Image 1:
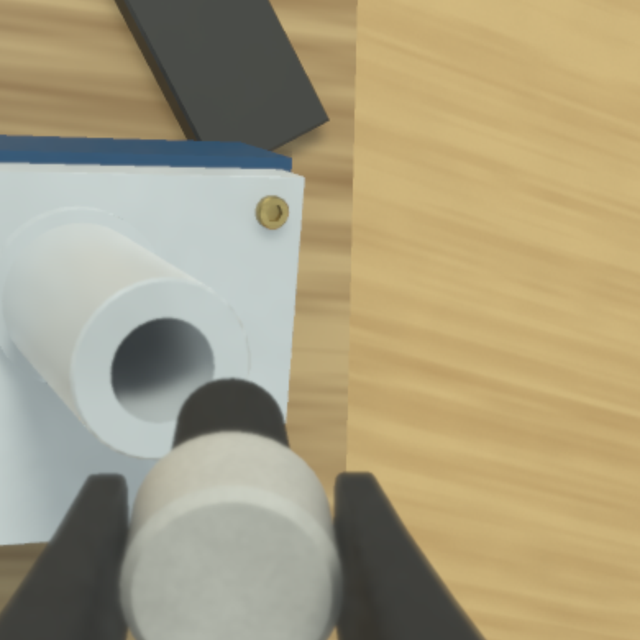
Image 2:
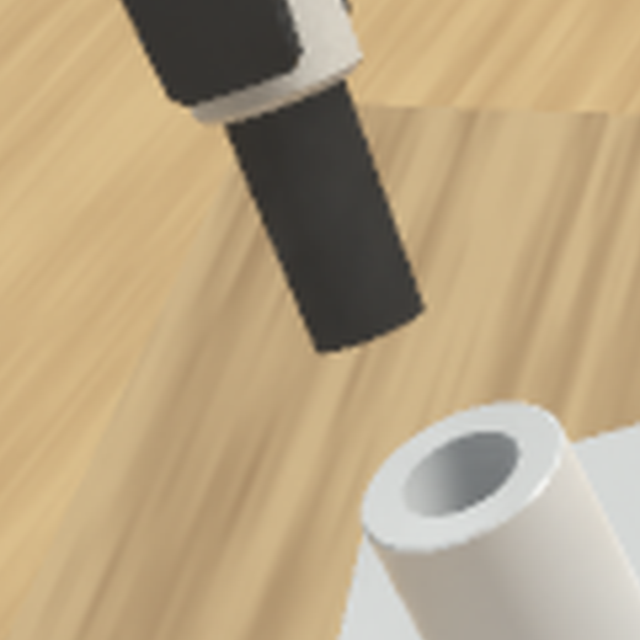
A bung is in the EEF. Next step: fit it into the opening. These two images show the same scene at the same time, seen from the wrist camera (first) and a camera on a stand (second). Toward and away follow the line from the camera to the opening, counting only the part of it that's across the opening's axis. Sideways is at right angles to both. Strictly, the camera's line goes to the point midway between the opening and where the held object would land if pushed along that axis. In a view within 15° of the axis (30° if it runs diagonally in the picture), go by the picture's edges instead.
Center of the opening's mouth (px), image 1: (163, 370)
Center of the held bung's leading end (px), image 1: (230, 430)
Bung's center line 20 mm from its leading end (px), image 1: (231, 498)
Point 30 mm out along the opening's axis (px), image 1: (252, 446)
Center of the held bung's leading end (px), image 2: (370, 329)
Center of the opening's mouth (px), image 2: (460, 473)
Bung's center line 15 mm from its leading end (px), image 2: (319, 195)
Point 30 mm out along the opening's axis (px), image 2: (347, 252)
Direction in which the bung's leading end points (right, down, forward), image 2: [0.34, 0.94, 0.10]
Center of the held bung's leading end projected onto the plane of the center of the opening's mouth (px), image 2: (449, 482)
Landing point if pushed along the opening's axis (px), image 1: (170, 379)
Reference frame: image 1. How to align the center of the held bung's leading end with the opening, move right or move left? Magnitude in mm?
1.0 mm left
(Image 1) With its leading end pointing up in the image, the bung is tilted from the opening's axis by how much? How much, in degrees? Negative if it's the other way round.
0
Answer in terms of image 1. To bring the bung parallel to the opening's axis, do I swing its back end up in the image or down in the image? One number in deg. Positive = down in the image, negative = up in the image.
0
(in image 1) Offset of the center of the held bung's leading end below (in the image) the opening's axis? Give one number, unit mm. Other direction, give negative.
1.2
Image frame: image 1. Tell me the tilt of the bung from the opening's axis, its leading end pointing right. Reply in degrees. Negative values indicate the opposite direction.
20
